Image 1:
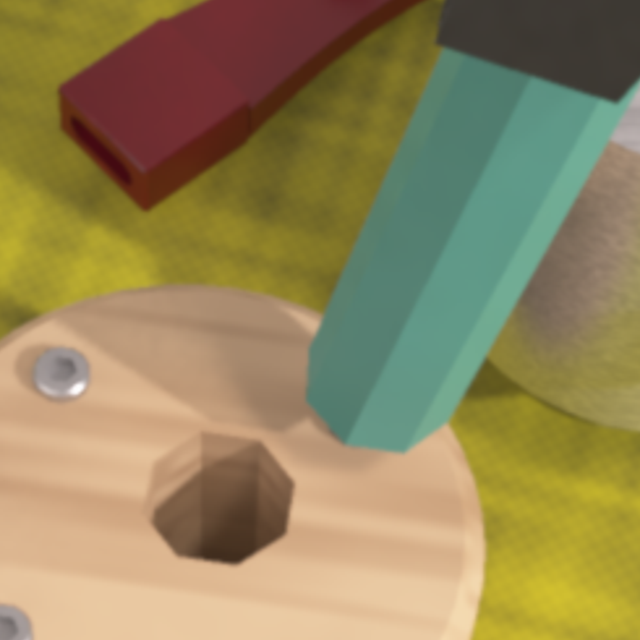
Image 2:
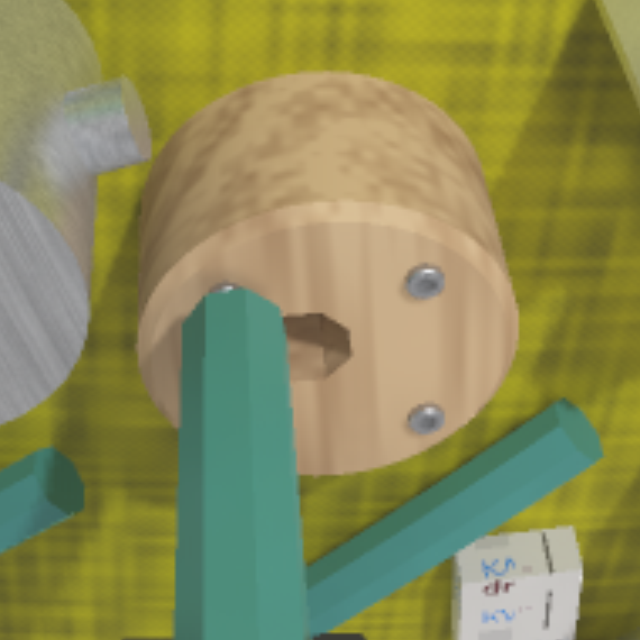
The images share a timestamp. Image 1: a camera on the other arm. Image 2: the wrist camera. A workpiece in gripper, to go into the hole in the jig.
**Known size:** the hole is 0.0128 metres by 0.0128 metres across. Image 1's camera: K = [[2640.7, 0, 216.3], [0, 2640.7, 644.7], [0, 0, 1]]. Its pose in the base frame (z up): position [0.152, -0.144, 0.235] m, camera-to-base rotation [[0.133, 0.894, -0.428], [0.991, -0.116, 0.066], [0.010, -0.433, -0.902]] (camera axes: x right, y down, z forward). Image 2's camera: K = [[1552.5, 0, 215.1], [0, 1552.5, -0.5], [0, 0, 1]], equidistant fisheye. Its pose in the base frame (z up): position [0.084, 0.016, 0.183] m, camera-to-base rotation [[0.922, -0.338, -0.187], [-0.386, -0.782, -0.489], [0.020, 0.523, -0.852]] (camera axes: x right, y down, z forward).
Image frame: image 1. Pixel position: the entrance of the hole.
(219, 497)
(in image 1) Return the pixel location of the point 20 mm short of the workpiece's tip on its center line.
(439, 263)
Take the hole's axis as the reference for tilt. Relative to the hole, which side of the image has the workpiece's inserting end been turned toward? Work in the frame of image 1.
Left
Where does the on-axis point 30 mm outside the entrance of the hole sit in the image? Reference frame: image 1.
(223, 311)
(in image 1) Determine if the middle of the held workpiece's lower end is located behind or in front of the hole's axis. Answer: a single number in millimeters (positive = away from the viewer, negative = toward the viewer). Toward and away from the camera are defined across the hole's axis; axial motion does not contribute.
7.5
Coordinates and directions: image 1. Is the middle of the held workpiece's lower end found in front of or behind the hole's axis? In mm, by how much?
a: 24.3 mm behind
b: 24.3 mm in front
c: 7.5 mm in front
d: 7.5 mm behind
d
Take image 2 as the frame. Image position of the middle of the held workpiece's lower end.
(234, 331)
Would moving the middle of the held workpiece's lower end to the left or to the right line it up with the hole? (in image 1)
left
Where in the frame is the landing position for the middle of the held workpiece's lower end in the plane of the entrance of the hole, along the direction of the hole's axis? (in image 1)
(371, 435)
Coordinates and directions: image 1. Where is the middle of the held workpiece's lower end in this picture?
(377, 385)
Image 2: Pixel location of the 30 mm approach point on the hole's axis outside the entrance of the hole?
(319, 517)
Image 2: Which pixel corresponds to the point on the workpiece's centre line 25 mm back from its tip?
(237, 451)
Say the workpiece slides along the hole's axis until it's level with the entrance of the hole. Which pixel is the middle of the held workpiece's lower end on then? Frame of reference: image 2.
(232, 287)
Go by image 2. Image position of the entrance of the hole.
(304, 348)
